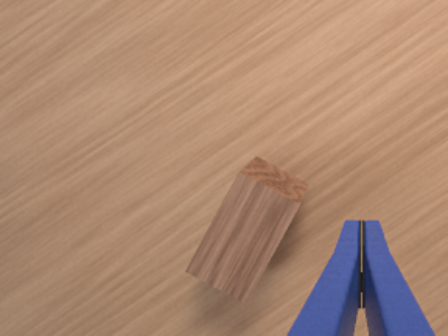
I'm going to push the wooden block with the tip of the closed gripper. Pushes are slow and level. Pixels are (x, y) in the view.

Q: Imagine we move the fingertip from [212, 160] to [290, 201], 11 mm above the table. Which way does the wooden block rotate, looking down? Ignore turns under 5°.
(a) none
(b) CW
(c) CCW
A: b
